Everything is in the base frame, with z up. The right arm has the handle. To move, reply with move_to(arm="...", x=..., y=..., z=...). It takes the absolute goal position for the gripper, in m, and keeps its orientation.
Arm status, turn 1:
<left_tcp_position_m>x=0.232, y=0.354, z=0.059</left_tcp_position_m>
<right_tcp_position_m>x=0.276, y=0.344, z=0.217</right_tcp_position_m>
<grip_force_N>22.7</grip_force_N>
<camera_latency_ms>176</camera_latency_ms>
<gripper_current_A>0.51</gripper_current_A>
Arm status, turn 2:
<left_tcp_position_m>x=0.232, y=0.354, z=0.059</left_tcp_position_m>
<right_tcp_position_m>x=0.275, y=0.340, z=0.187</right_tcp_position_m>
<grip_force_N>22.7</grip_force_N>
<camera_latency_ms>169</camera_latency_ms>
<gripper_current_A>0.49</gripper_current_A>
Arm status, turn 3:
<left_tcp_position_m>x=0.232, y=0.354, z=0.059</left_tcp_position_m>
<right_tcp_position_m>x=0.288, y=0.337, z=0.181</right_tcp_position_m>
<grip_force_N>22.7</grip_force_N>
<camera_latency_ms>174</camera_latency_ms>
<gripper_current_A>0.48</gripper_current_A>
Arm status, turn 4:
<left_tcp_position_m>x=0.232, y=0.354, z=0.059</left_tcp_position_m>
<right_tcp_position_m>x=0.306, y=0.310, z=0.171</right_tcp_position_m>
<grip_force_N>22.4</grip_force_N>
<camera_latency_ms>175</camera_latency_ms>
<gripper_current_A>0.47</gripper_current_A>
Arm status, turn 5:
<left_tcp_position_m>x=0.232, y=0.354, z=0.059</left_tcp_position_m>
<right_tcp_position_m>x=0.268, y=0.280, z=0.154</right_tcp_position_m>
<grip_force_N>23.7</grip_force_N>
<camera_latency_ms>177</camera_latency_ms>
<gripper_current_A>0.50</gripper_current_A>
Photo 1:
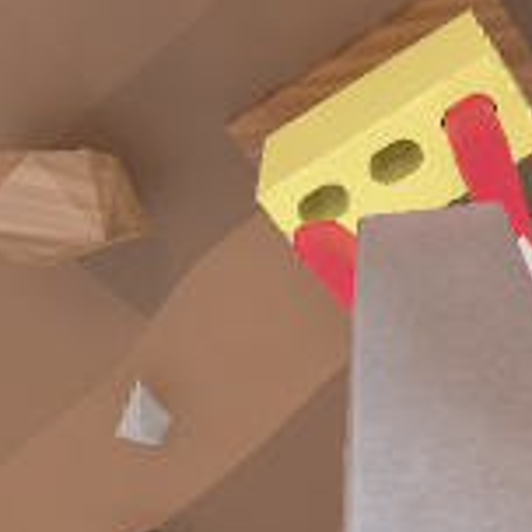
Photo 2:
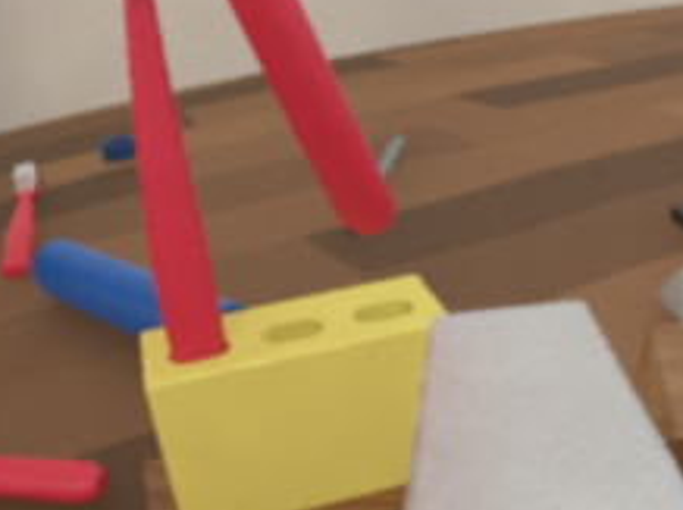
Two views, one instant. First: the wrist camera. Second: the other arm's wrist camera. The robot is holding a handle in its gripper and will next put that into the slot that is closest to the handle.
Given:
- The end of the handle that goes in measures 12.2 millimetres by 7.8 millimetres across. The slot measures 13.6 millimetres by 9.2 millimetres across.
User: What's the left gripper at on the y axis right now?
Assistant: 0.354 m
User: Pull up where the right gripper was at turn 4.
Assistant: x=0.306, y=0.310, z=0.171
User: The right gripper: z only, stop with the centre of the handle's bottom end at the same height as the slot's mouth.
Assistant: move_to(arm="right", x=0.268, y=0.280, z=0.134)
